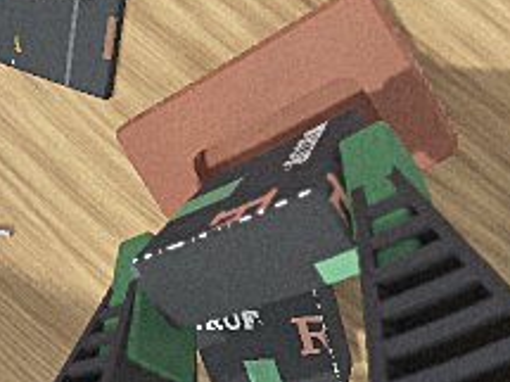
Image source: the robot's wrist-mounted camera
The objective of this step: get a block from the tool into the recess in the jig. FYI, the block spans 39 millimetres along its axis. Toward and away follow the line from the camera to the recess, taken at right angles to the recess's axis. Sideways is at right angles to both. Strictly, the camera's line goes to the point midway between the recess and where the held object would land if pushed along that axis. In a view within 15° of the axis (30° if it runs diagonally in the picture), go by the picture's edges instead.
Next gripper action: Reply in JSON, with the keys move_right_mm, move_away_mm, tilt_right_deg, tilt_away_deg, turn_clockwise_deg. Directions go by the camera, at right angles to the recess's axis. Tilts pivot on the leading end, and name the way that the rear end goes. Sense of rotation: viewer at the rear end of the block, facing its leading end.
{"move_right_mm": -3.4, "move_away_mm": 0.0, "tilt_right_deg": 2, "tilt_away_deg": -3, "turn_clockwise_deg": 0}
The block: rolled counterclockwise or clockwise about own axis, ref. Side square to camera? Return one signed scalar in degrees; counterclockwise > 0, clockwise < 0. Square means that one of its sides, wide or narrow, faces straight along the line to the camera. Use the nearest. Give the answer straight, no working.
-32
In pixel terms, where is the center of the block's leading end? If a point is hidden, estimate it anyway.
x=294, y=177
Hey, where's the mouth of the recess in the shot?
x=288, y=156
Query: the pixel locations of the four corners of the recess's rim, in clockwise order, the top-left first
x=185, y=158, x=351, y=68, x=400, y=151, x=233, y=231
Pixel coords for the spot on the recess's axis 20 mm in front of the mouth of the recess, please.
x=269, y=190
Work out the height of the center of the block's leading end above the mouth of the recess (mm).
8.6 mm
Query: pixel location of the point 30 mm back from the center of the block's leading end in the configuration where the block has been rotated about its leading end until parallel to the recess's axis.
x=261, y=241
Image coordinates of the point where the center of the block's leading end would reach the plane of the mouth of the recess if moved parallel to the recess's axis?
x=300, y=163
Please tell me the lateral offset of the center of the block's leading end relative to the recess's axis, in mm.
3.4 mm
